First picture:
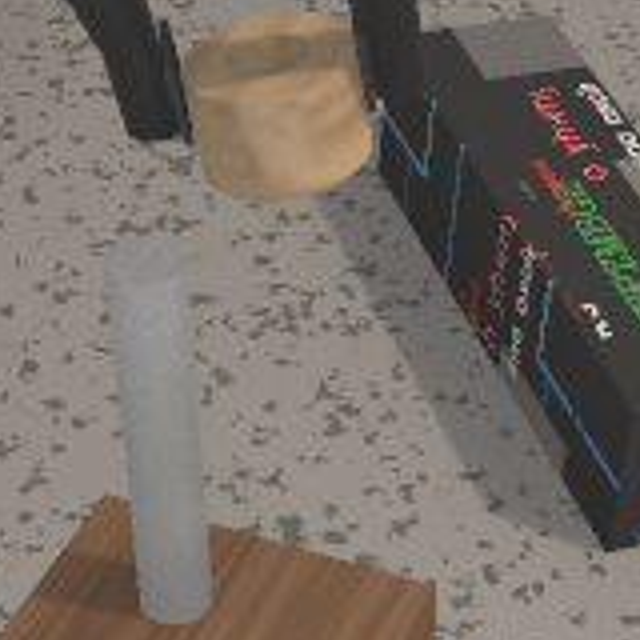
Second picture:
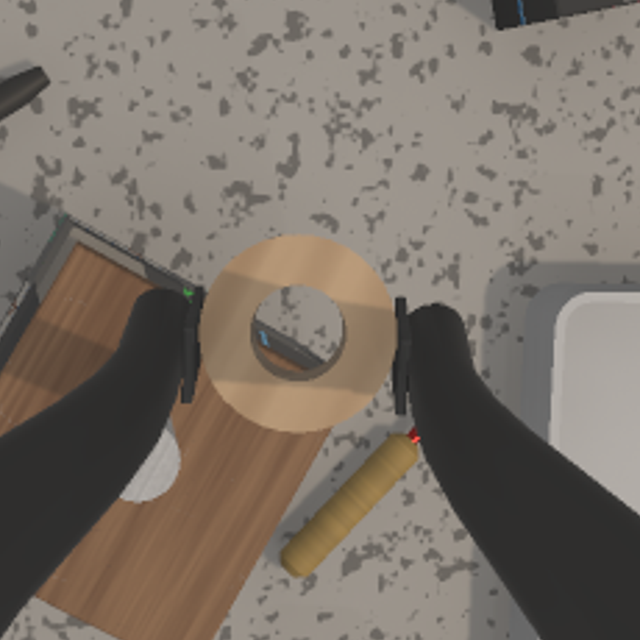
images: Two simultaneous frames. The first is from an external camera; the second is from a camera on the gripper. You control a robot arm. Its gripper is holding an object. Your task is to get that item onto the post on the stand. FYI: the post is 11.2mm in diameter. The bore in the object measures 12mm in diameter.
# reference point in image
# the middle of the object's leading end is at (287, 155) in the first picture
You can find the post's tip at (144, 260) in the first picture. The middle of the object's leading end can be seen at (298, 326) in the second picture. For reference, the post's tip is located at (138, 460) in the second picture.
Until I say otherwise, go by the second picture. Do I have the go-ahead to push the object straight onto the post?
No. Tilt the object's tail end 8.0° right and 2.9° down in the image, pivoting on its leading end. Move the object 0.0215 m left and 0.0182 m down in the image. Then guide it straight on.

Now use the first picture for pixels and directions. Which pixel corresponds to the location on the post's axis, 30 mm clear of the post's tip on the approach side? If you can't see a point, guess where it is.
(126, 64)

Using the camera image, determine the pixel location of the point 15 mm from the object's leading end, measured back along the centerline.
(268, 60)

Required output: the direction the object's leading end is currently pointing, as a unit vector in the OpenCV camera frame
[0.15, 0.74, 0.65]

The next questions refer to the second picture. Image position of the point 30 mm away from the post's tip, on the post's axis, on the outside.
(143, 513)

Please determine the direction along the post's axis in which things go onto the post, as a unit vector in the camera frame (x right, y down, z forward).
[-0.16, -0.04, 0.99]

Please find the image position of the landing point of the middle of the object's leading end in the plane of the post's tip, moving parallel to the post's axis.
(295, 324)

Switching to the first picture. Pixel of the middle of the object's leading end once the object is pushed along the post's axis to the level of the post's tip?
(288, 174)

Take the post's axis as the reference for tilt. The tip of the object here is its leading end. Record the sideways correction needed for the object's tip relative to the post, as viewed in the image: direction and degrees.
Left, 8.1°
